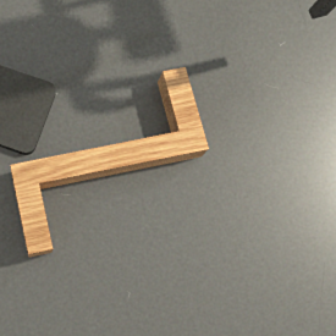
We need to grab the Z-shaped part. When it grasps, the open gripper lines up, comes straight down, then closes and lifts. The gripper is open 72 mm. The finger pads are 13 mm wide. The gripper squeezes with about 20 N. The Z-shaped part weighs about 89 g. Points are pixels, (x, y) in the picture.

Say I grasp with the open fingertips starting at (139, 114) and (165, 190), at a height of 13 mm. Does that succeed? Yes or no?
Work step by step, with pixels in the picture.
Way in: clear.
The fingers overlap it by 13 mm from their tips.
Width at the pads: 20 mm
Once gripped, the pads press on it head-on.
Weight: about 89 g
Center of mass: (108, 160), 40 mm horizontally from the middle of where it's gripped
The pads can hold that.
Answer: Yes
